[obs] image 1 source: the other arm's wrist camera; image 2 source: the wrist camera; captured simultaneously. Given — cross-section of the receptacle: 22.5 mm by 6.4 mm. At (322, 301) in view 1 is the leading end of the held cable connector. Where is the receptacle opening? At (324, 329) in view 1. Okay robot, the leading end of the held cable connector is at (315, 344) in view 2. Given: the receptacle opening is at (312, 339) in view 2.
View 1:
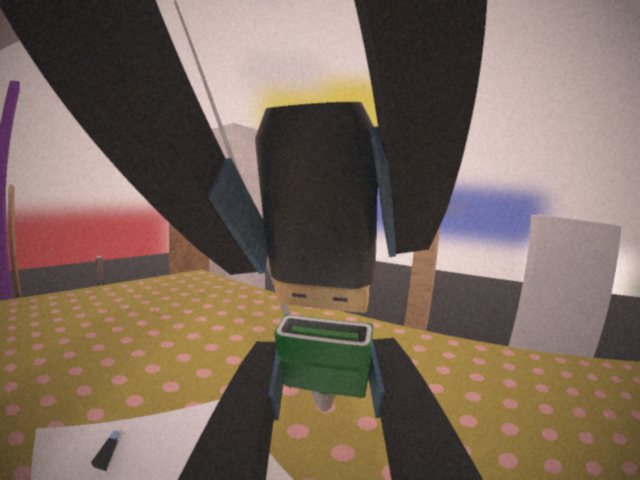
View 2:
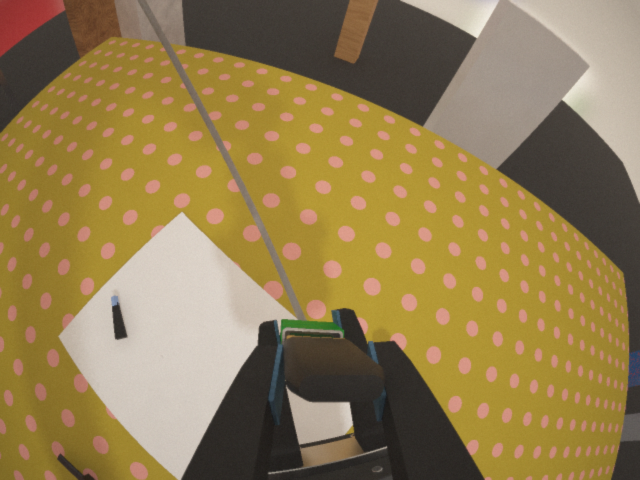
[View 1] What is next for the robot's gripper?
It's lined up and straight, so push it straight in.
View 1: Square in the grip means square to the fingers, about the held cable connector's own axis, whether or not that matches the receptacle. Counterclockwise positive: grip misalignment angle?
-7°
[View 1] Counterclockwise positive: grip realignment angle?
+7°
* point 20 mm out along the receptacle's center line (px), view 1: (320, 263)
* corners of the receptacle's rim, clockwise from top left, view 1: (287, 317), (367, 326), (365, 342), (279, 332)
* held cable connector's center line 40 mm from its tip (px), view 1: (313, 130)
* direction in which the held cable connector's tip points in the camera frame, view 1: [0.05, 0.92, 0.39]
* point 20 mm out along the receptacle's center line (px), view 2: (320, 351)
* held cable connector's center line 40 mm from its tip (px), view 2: (338, 381)
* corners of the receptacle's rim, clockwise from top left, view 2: (285, 330), (340, 333), (339, 348), (284, 345)
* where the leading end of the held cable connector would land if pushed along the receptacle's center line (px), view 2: (312, 339)
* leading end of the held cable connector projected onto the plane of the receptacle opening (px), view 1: (324, 330)
